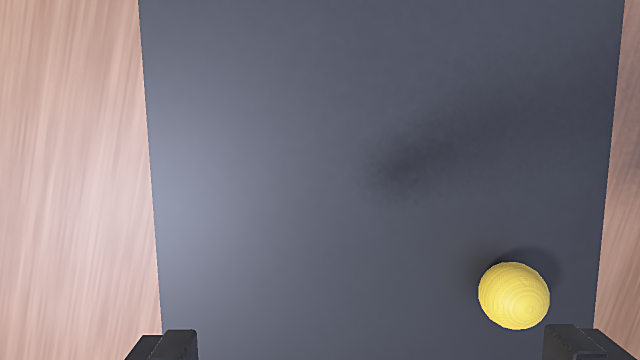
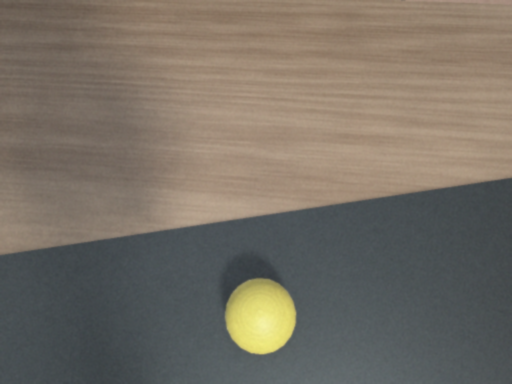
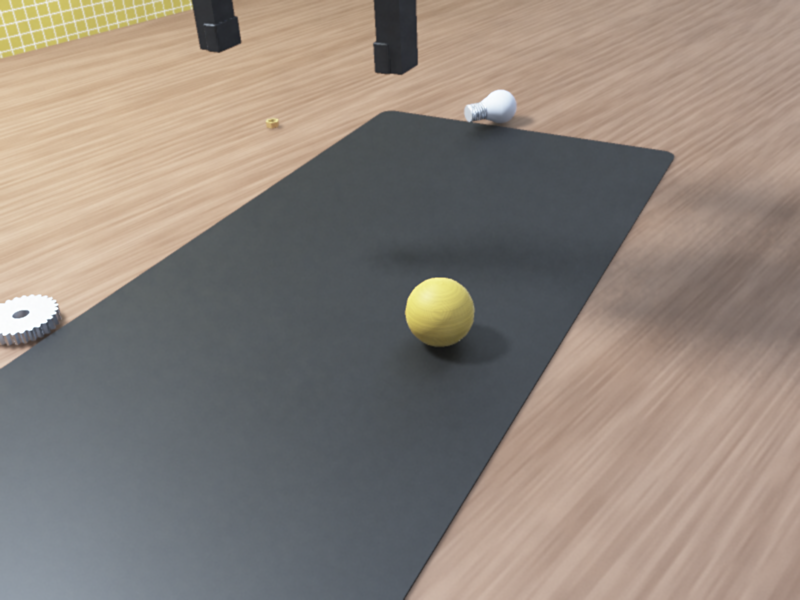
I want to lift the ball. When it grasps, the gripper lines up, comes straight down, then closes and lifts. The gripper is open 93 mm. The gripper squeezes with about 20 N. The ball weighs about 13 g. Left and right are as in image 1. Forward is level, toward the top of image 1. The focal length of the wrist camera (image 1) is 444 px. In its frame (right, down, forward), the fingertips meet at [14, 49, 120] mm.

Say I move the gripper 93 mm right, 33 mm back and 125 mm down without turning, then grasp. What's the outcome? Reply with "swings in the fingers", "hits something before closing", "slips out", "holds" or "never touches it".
holds

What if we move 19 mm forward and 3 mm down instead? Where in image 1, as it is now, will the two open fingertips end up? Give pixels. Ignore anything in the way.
[198, 292] and [541, 288]

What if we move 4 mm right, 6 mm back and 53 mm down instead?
[245, 298] and [481, 294]

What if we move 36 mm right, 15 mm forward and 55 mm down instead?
[327, 245] and [564, 242]
